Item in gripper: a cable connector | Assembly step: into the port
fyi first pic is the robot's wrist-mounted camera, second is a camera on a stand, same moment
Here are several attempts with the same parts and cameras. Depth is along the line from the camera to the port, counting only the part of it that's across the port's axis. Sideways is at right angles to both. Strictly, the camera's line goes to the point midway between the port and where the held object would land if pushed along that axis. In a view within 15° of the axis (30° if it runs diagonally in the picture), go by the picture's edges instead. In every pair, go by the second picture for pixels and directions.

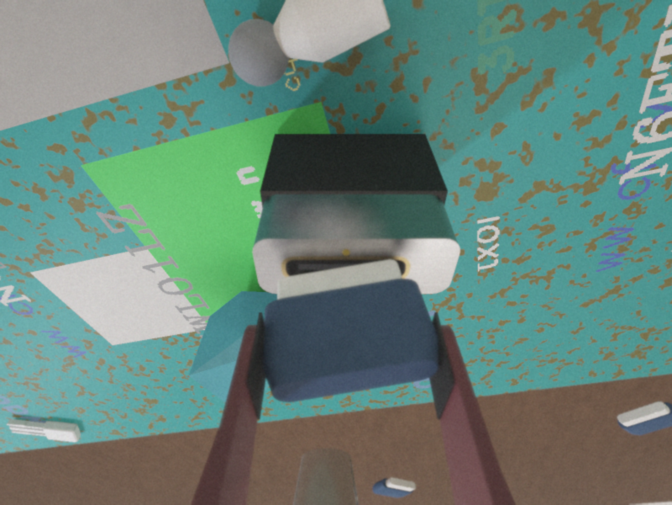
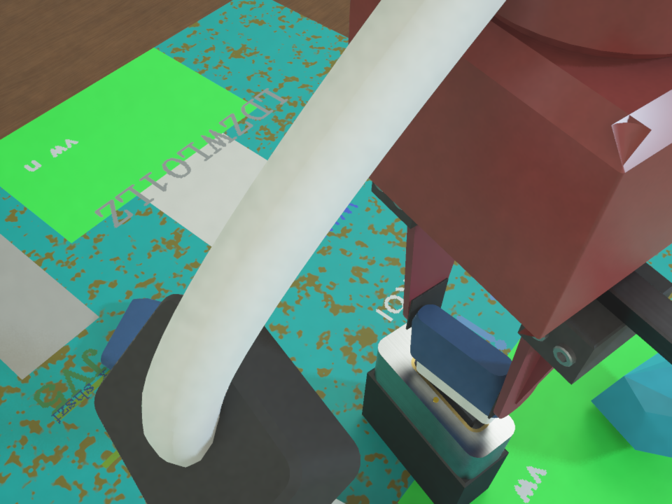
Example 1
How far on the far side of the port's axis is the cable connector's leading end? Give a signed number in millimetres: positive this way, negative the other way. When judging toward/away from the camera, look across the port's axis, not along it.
-1.1
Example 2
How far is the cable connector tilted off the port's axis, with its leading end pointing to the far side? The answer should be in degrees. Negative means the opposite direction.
-3
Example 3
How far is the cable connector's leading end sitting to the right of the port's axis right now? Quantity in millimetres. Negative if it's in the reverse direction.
1.9
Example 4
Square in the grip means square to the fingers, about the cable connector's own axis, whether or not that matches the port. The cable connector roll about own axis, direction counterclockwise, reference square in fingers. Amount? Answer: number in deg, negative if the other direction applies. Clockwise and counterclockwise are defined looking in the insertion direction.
7
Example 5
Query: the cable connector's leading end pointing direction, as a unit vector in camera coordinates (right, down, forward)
[0.04, 0.68, 0.73]
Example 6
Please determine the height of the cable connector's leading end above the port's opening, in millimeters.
2.8

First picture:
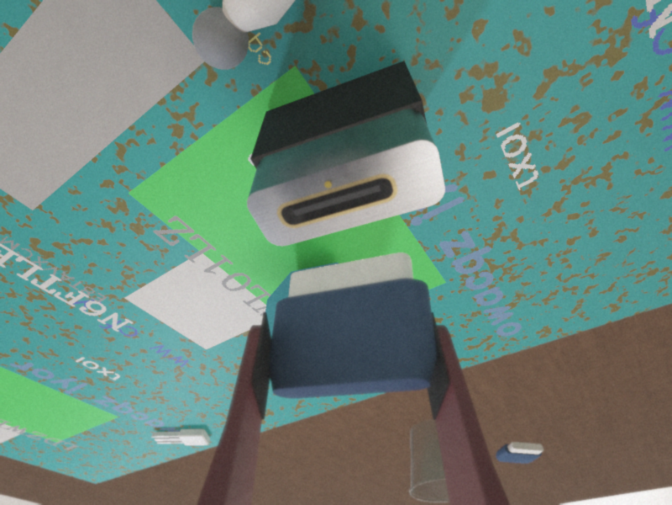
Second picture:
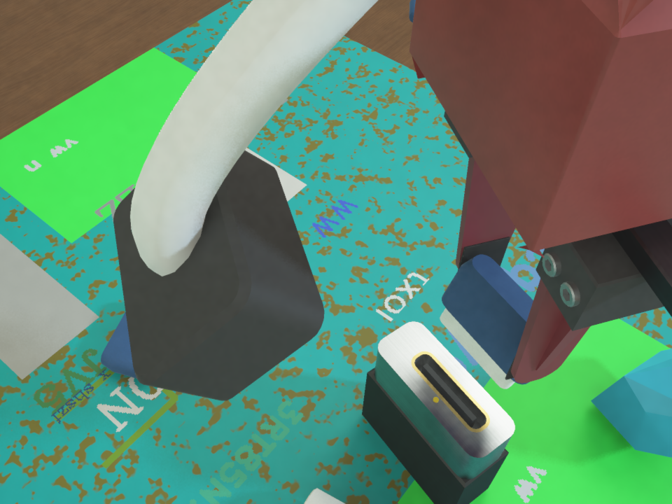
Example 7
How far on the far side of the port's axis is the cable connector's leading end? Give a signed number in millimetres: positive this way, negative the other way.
7.5
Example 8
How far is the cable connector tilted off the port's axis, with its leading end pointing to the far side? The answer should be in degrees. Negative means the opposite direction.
-7
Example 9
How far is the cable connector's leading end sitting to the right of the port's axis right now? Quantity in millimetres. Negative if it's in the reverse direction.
3.6
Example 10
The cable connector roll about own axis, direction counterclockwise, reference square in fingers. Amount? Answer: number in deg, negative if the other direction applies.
21
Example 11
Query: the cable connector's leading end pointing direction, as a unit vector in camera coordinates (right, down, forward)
[-0.24, 0.62, 0.75]
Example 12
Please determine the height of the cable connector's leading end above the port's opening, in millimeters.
18.9

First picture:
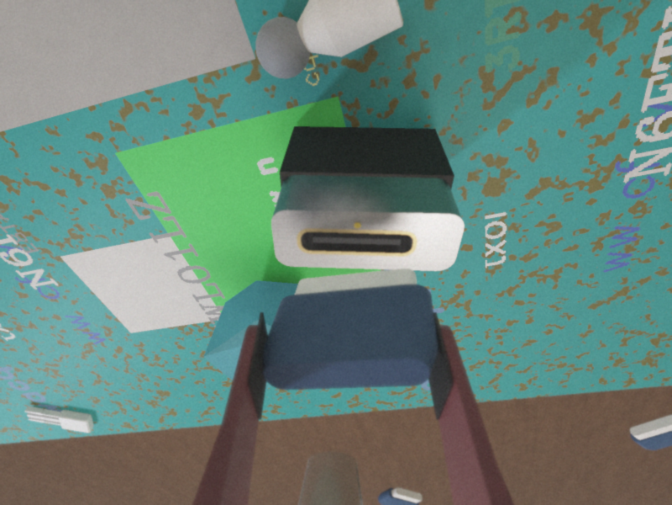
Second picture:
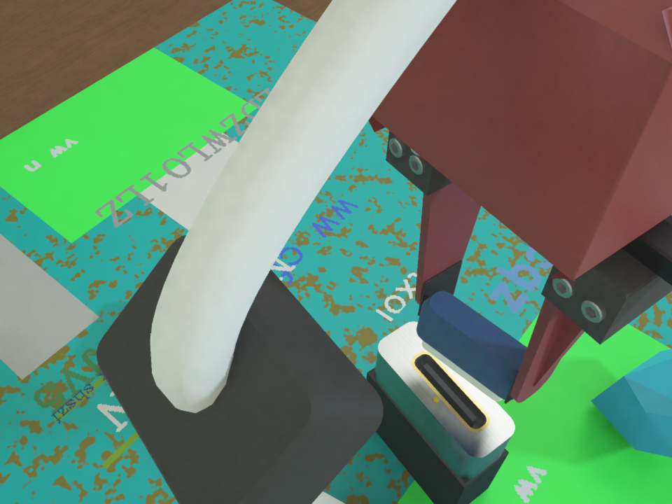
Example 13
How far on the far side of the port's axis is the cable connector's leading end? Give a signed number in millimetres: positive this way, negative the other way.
2.9
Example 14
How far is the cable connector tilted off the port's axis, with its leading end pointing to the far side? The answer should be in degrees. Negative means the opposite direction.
7
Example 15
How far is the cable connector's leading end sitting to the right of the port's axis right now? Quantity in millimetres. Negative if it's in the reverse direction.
1.8
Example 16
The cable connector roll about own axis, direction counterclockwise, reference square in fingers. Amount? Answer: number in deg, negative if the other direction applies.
13
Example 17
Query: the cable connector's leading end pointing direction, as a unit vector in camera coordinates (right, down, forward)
[0.00, 0.51, 0.86]
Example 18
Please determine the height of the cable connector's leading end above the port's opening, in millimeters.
13.2

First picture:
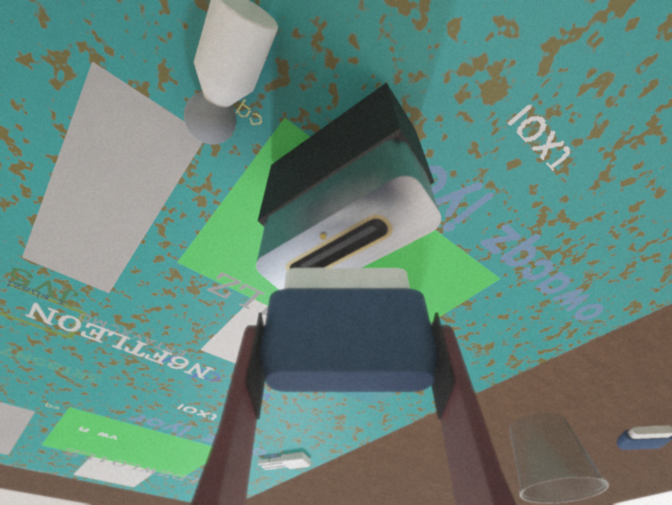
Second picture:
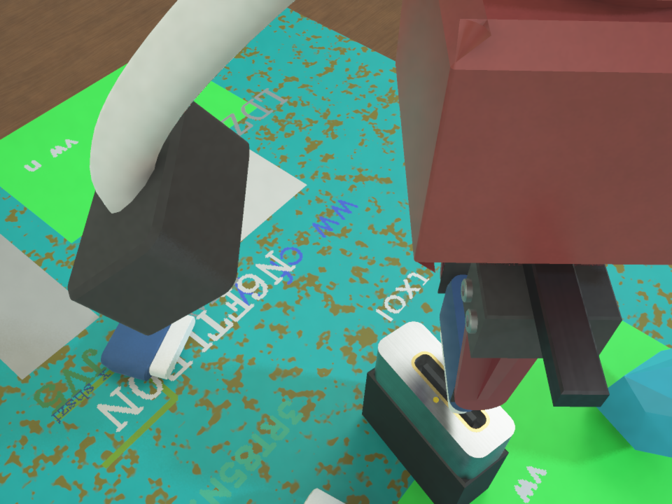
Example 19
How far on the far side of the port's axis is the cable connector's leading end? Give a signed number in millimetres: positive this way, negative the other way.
2.3
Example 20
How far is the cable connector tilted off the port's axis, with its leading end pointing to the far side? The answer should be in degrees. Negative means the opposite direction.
0
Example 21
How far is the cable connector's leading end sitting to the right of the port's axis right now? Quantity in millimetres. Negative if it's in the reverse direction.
-0.9
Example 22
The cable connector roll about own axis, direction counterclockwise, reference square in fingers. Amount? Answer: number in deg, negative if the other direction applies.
0
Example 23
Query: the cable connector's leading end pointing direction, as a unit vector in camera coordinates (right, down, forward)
[-0.02, 0.62, 0.79]
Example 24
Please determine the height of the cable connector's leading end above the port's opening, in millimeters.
10.5

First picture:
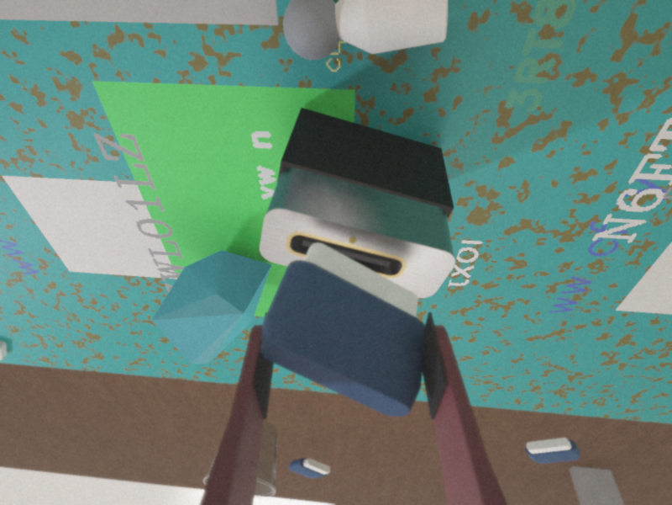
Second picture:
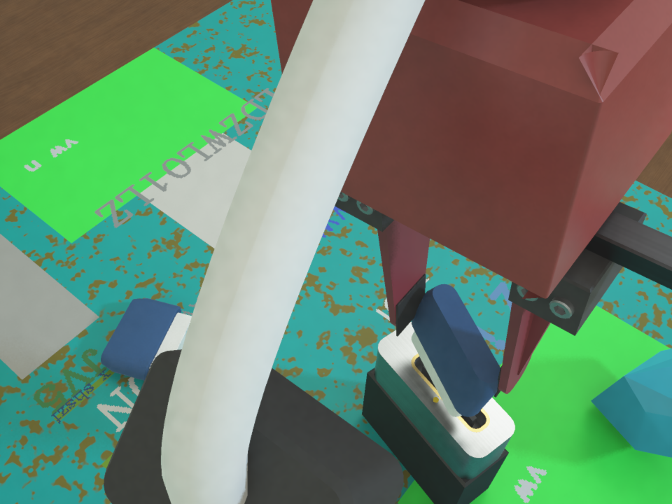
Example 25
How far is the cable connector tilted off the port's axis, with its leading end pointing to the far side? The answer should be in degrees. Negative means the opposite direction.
0
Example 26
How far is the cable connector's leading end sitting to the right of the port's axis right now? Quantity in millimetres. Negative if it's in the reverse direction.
-5.6
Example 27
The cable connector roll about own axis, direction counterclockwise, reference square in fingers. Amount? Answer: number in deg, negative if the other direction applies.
-27
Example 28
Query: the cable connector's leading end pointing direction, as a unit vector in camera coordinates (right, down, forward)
[-0.16, 0.56, 0.81]
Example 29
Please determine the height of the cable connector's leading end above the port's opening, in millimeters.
8.6
